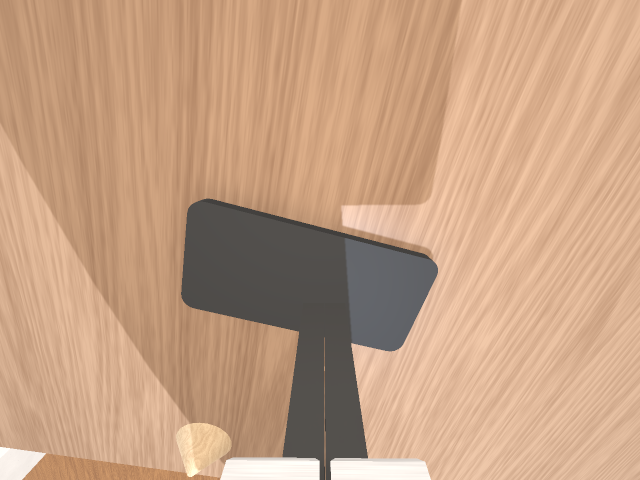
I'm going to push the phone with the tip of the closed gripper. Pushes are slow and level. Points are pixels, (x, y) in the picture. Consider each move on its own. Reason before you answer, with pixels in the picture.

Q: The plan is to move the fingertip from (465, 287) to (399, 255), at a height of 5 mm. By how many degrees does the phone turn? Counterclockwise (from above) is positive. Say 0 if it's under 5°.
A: Center of mass: (306, 281)
Looking along the push, its line passes 40 mm right of the center of mass.
Pushing on the right turns it counterclockwise.
Answer: 12

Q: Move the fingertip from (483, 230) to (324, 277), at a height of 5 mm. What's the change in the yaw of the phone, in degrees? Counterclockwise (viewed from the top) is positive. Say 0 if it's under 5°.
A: Center of mass: (306, 281)
Looking along the push, its line passes 1 mm left of the center of mass.
The fingertip meets that side 56° from head-on, so it slides along it, and the force ends up left of the center of mass.
That turns it clockwise.
Answer: -19

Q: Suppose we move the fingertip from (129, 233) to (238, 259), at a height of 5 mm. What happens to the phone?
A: Center of mass: (306, 281)
Looking along the push, its line passes 4 mm left of the center of mass.
That leaves almost no lever to turn it.
Answer: It slides along with almost no turn.

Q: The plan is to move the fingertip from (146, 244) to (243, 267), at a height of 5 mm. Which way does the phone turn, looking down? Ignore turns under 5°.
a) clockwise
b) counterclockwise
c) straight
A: Center of mass: (306, 281)
The line of the push goes through the center of mass.
That leaves almost no lever to turn it.
Answer: c

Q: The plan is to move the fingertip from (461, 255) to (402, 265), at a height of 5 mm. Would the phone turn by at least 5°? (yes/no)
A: Center of mass: (306, 281)
The line of the push goes through the center of mass.
That leaves almost no lever to turn it.
Answer: no
